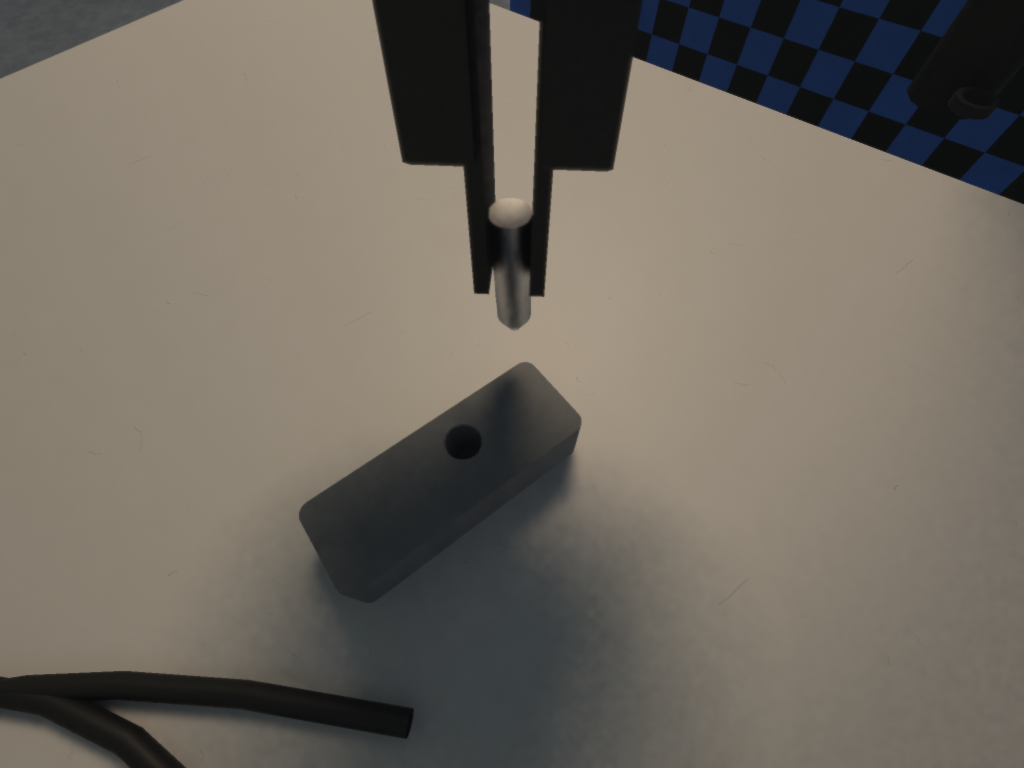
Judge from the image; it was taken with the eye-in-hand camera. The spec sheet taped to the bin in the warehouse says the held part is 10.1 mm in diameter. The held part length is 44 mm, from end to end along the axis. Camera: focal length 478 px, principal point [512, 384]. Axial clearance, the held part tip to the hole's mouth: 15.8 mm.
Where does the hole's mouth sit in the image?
[463, 441]
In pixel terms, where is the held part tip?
[514, 325]
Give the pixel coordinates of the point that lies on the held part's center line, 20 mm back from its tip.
[512, 281]
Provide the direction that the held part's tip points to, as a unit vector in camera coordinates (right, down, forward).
[0.03, 0.49, 0.87]
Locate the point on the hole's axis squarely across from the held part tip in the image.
[457, 419]
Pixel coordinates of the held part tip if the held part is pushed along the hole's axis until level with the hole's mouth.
[514, 353]
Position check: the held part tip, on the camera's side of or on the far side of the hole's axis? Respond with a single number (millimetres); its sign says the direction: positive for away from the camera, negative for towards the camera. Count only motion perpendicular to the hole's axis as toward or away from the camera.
30.1
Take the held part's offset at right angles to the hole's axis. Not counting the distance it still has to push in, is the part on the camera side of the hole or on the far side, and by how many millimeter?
On the far side, 30.1 mm.
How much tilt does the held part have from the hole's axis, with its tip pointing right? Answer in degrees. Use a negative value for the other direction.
1
